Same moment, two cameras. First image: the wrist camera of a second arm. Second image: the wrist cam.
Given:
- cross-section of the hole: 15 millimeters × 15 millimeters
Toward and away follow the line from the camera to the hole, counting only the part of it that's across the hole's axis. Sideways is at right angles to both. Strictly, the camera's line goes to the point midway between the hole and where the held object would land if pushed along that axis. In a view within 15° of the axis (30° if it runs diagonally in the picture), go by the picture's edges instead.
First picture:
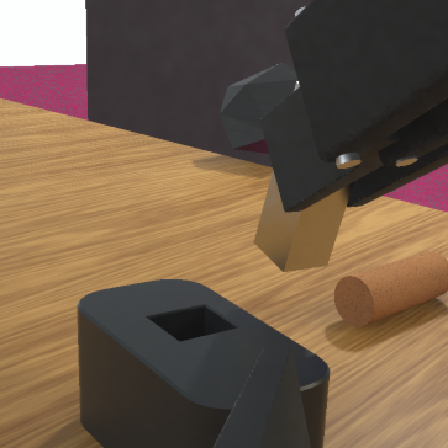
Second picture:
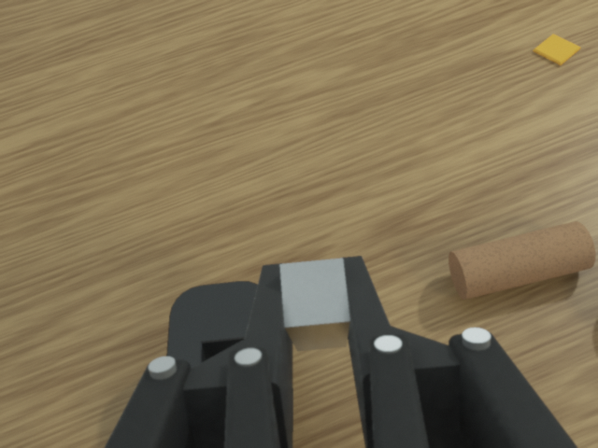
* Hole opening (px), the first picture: [193, 321]
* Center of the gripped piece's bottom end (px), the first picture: [290, 254]
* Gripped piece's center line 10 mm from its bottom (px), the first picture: [300, 221]
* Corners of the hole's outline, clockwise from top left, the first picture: [147, 316], [204, 304], [238, 326], [180, 340]
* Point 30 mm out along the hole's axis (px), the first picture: [196, 198]
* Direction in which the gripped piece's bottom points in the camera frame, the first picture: [-0.32, 0.83, 0.46]
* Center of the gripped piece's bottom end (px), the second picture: [319, 324]
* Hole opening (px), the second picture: [224, 363]
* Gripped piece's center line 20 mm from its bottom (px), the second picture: [317, 312]
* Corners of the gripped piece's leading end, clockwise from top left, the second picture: [293, 303], [340, 298], [346, 346], [297, 351]
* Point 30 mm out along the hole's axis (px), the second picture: [198, 323]
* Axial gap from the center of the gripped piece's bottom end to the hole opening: 10.8 mm
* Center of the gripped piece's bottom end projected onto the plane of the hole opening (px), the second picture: [322, 338]
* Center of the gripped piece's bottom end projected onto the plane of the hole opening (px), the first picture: [288, 292]
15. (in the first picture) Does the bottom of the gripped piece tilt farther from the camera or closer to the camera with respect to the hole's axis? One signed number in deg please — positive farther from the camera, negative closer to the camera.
10.8
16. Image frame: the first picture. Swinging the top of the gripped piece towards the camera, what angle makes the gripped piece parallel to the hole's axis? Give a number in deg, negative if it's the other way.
-10.8
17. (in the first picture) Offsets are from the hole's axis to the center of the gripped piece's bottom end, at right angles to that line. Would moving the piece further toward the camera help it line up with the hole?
Yes
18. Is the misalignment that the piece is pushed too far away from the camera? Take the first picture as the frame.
Yes
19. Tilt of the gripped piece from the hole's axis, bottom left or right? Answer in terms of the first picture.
Left
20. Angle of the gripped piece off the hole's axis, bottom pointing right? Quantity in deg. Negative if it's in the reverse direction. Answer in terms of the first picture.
-10.1
